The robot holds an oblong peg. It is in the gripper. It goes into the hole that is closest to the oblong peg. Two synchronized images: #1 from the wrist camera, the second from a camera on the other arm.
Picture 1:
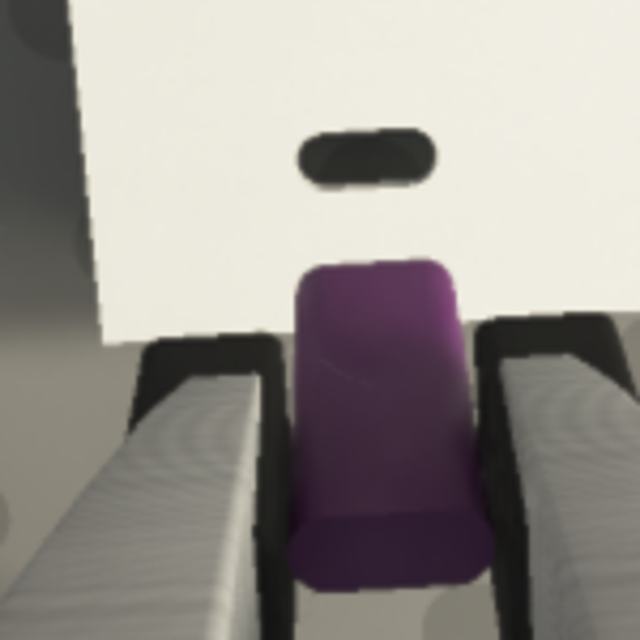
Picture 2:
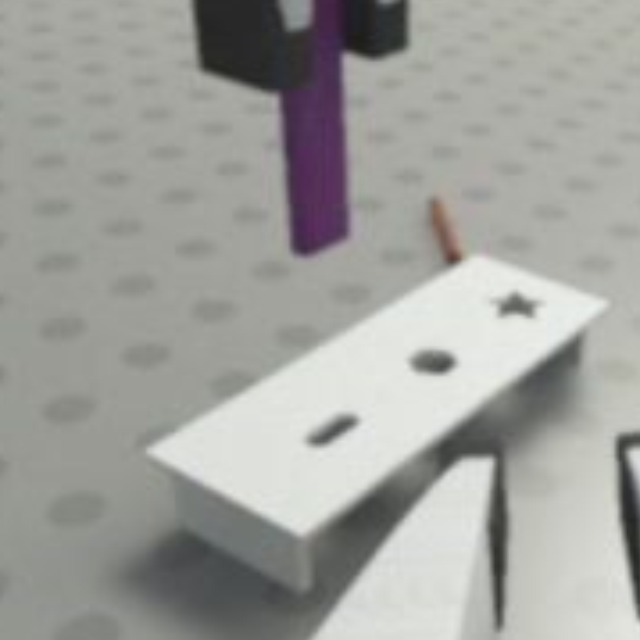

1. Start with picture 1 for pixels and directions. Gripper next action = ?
It's lined up and straight, so guide it straight in.
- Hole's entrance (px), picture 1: (366, 159)
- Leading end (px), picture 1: (374, 291)
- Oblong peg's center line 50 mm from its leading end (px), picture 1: (391, 549)
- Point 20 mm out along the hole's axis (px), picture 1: (370, 222)
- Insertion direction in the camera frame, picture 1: [-0.01, -0.33, 0.94]
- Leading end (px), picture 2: (321, 242)
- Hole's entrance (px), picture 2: (332, 429)
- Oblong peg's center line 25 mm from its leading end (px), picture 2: (312, 99)
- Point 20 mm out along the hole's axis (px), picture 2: (327, 341)
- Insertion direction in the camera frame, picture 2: [-0.07, 0.81, 0.58]
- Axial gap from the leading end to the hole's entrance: 39.7 mm
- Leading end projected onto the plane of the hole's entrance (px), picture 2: (331, 429)
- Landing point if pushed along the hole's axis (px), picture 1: (366, 156)

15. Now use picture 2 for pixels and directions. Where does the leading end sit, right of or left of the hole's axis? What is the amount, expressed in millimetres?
Left, 0.2 mm

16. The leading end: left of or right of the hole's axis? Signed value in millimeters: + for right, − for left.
-0.2
